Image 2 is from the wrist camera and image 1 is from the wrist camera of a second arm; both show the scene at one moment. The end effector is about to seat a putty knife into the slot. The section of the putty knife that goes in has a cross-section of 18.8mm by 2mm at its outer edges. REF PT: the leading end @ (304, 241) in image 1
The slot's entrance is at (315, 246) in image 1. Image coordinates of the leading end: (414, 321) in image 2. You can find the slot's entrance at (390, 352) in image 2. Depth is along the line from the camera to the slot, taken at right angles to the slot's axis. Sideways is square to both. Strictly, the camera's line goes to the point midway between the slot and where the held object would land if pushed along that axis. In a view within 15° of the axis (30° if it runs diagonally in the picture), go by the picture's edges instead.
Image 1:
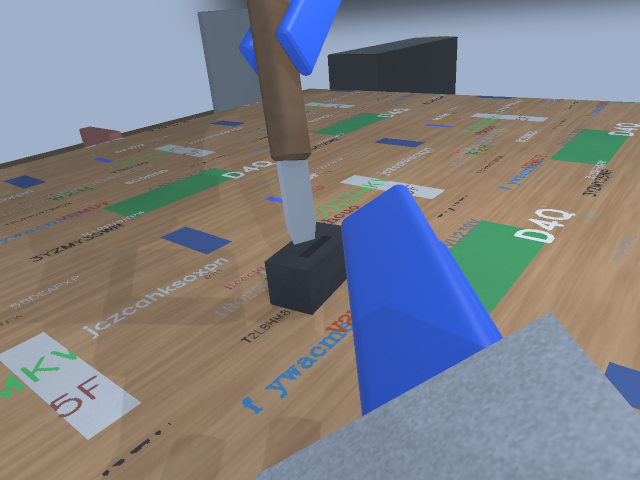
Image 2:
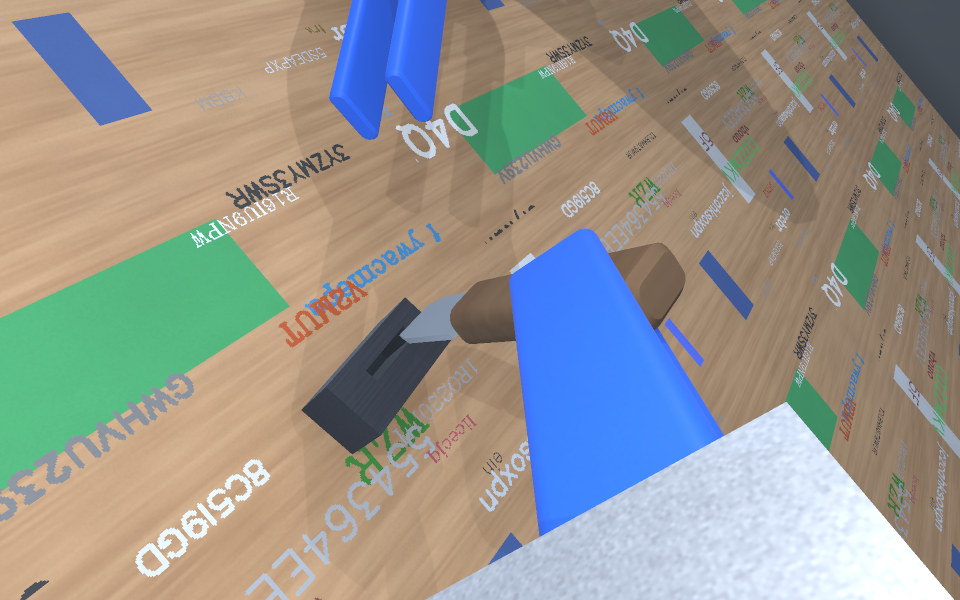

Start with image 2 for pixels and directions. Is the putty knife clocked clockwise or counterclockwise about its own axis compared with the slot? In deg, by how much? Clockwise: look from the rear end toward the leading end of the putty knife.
1° clockwise

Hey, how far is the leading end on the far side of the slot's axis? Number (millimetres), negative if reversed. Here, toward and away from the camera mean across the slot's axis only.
9.6

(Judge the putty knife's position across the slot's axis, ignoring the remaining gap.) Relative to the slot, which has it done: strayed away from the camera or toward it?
away

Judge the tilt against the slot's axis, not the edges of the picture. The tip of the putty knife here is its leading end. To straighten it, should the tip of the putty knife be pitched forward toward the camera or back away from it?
The tip should be pitched forward toward the camera.

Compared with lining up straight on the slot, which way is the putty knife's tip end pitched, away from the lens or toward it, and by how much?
Away from the lens, 14°

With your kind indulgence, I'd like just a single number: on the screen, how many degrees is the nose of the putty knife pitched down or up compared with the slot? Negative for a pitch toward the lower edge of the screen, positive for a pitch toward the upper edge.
+15°

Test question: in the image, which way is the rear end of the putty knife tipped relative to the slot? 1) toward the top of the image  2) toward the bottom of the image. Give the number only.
2
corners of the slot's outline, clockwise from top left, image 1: (298, 256), (323, 235), (332, 237), (307, 258)
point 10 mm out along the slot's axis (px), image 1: (313, 224)
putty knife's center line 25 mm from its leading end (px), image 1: (295, 180)
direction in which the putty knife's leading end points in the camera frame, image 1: [0.15, 0.98, 0.10]
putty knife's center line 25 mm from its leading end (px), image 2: (457, 315)
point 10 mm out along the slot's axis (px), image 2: (405, 339)
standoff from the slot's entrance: 6.9 mm
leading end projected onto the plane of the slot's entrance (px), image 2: (404, 330)
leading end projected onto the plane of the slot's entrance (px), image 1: (306, 256)
